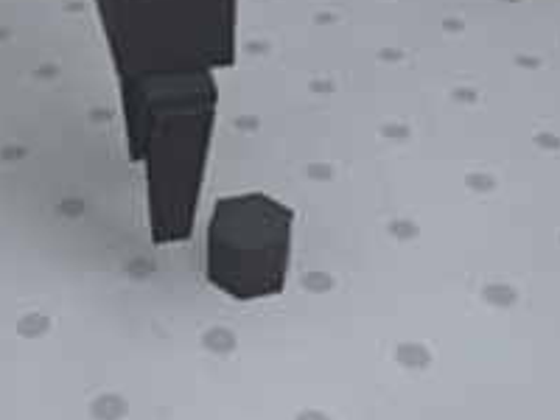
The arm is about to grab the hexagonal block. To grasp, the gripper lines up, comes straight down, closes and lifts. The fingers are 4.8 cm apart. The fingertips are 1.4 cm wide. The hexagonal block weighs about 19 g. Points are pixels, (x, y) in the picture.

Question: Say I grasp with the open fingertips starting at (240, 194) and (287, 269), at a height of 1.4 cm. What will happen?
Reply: It's held firmly, and lifts cleanly.
